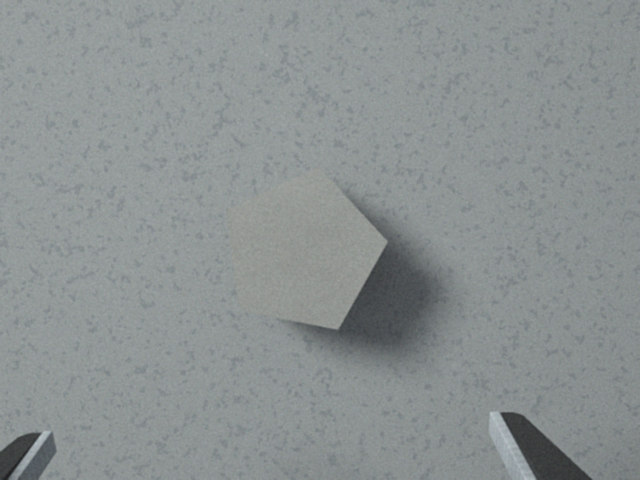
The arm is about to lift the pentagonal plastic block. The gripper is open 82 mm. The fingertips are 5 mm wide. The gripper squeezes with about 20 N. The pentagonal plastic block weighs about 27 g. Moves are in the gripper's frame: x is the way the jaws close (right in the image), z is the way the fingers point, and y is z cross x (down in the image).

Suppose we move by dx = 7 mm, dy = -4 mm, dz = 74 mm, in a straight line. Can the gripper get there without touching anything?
No.

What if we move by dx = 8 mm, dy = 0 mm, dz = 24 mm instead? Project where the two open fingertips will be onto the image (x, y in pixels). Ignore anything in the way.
[135, 370] and [488, 355]

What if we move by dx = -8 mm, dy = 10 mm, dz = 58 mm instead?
[121, 341] and [397, 329]
